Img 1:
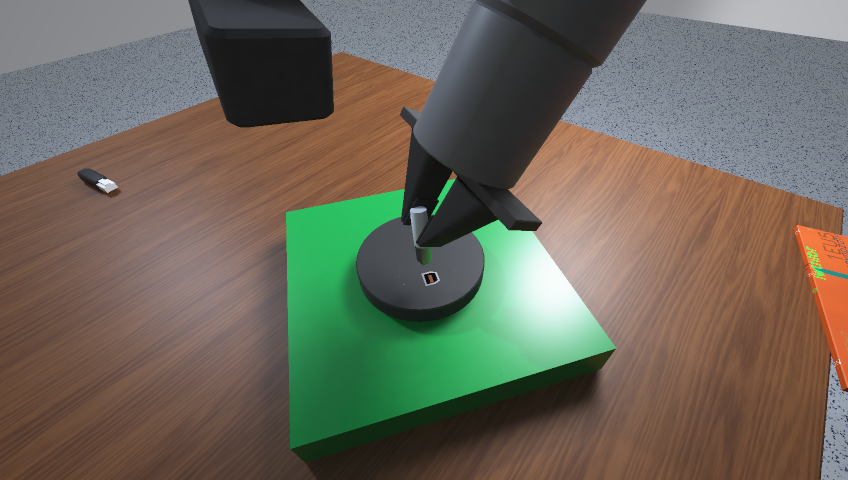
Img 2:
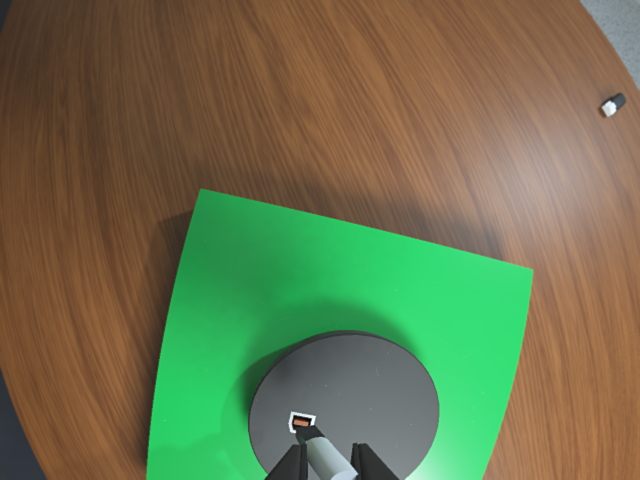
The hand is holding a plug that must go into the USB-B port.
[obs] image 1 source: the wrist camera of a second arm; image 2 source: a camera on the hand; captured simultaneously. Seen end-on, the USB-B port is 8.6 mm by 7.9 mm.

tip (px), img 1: (424, 261)
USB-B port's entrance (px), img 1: (430, 278)
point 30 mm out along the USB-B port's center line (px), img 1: (430, 247)
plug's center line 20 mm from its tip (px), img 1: (421, 233)
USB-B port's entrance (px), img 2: (301, 423)
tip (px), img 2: (304, 433)
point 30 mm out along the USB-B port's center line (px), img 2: (302, 454)
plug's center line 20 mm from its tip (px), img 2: (324, 458)
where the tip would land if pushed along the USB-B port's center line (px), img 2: (303, 417)
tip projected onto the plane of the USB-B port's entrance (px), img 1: (425, 278)

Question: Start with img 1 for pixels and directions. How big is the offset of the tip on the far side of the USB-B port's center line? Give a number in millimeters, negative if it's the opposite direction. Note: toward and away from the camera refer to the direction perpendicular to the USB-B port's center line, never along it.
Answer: -1

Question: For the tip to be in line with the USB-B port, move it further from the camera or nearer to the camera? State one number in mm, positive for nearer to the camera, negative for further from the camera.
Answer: -1

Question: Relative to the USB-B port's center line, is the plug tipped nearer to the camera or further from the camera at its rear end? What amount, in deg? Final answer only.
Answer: 17° further

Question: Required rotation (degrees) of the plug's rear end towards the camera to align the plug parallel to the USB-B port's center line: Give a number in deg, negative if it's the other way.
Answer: 17

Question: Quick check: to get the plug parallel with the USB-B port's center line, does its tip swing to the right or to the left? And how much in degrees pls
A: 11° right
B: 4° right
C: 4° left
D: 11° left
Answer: C

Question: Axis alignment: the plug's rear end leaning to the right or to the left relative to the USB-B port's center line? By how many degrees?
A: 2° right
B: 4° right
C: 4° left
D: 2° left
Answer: C

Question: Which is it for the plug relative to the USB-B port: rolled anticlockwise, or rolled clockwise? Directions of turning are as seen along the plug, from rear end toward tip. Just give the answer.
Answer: anticlockwise

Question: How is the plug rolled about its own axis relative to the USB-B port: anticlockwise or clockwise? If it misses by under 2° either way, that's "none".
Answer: anticlockwise

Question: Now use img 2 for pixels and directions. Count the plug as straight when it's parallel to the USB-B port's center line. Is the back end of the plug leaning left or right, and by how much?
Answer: Right, 17°
